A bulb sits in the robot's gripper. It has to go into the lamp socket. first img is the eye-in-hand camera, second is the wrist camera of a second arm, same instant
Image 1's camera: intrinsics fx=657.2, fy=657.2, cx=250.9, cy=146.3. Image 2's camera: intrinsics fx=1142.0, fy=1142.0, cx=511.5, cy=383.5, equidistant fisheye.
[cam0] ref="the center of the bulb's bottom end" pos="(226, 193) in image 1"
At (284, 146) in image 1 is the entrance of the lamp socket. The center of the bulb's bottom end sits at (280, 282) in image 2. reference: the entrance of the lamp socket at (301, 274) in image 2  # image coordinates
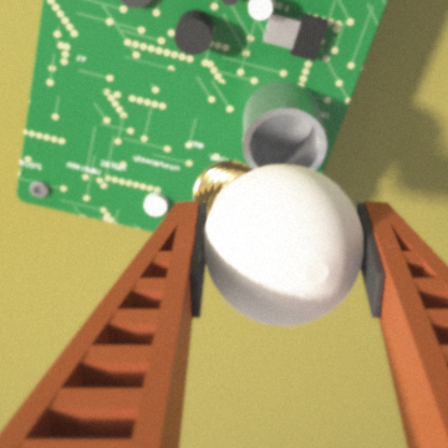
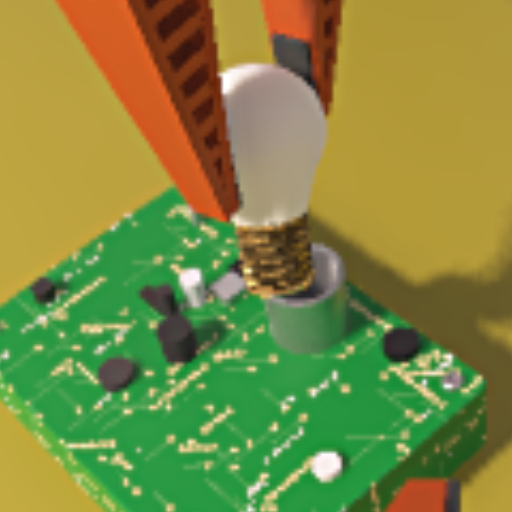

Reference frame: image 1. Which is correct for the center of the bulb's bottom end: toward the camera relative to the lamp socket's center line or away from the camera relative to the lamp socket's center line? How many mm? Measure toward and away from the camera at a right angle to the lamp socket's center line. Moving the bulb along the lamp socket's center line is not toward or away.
Away, 4 mm
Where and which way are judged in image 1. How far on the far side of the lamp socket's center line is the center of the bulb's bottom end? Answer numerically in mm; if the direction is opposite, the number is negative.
+4
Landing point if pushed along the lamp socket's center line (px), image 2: (288, 321)
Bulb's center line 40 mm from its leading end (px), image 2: (250, 74)
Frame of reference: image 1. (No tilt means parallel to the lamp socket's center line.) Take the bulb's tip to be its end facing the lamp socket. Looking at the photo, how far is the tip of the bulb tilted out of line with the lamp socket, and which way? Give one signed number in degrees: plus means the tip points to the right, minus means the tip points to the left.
-20°
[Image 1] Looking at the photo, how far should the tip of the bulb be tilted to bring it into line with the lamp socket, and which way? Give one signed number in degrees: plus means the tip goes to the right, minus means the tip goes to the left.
20°
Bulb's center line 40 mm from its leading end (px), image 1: (312, 269)
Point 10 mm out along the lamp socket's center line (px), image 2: (294, 239)
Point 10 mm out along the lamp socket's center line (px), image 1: (287, 169)
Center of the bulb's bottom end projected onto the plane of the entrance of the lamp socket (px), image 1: (227, 166)
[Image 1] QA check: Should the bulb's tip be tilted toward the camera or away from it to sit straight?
The tip should be tilted 14° toward the camera.
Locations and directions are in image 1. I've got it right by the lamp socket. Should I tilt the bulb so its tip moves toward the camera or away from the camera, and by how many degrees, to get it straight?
Tip toward the camera, 14°
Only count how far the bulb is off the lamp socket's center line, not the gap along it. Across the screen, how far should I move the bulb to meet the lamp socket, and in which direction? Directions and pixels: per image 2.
4 mm to the right
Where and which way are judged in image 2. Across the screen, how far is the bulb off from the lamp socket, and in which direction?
4 mm to the left
